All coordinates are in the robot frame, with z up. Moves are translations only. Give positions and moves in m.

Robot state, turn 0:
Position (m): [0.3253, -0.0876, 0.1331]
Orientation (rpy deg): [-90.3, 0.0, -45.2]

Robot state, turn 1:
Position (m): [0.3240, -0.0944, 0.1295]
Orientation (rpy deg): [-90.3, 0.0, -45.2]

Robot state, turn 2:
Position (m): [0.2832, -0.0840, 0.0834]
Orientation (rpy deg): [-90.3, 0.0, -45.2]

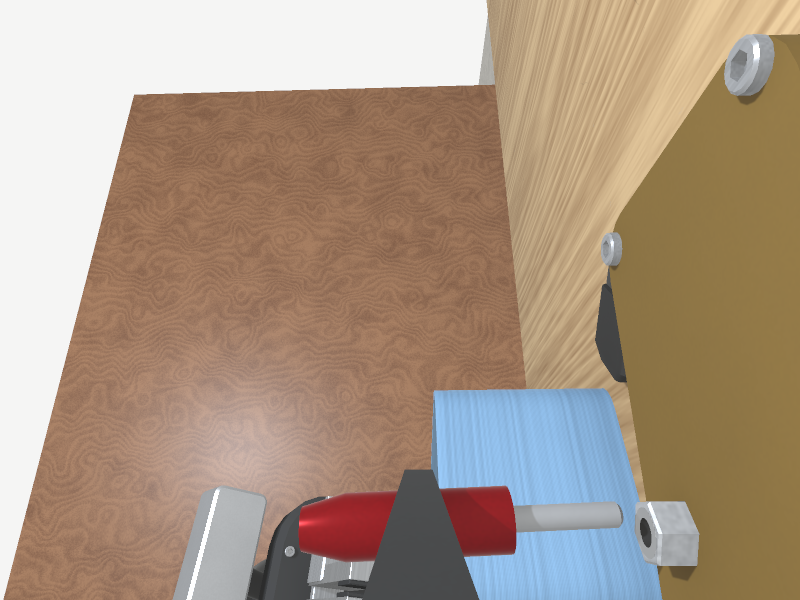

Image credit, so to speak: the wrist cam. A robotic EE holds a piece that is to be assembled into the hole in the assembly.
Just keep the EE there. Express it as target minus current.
[0.0000, 0.0000, 0.0000]
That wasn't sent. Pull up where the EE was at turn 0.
[0.3253, -0.0876, 0.1331]
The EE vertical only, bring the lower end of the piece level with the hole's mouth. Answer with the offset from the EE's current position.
[0.0000, 0.0000, -0.0037]
